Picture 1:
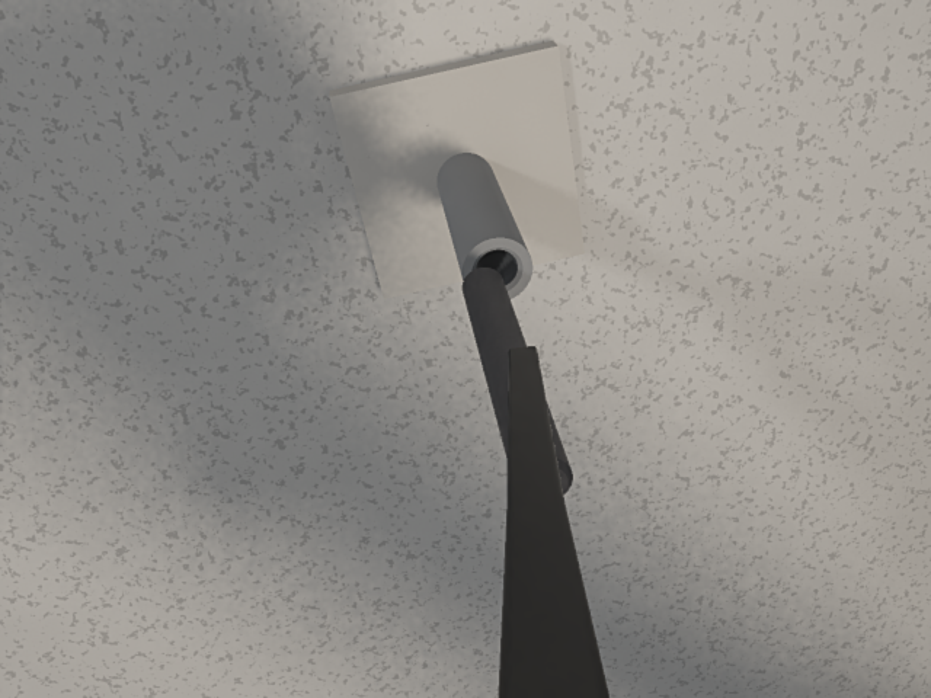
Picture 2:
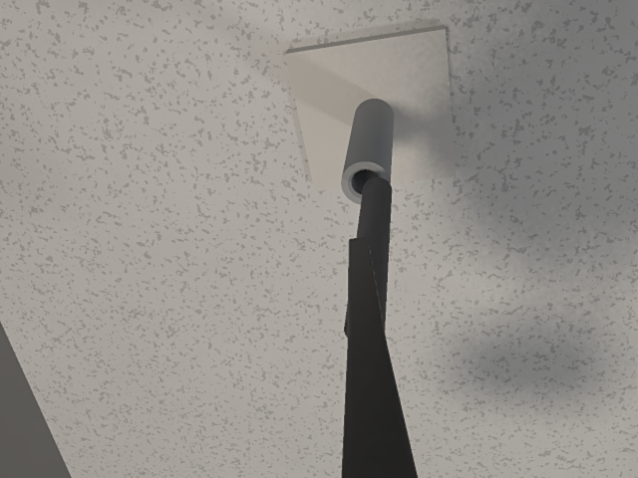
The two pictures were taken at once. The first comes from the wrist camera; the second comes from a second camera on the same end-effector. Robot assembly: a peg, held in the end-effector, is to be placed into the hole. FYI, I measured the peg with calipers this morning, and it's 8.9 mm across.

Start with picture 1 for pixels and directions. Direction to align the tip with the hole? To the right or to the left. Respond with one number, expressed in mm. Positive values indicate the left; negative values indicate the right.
-4
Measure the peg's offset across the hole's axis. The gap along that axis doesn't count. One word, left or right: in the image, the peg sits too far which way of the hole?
left
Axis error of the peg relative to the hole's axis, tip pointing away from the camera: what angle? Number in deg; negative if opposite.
0
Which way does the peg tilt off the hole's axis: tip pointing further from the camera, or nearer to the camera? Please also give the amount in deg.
0°
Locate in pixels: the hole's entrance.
(497, 270)
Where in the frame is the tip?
(482, 284)
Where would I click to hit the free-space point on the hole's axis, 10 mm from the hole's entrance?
(505, 292)
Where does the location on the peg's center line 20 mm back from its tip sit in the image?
(497, 331)
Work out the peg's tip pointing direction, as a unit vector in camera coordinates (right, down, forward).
[-0.12, -0.51, 0.85]
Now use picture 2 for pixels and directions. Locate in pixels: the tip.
(377, 188)
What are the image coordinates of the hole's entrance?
(365, 184)
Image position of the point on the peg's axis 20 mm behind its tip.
(374, 223)
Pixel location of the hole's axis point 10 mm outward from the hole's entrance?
(363, 199)
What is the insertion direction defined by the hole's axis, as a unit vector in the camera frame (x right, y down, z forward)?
[0.12, -0.54, 0.83]
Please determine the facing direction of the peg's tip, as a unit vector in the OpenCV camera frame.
[0.12, -0.54, 0.83]
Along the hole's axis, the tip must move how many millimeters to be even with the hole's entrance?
4 mm
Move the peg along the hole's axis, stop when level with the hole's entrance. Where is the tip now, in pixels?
(378, 182)
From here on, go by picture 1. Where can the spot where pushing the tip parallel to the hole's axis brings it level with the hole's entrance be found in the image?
(479, 275)
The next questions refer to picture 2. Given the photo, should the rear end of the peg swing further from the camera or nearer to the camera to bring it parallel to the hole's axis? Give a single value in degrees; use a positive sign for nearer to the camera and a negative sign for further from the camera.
0
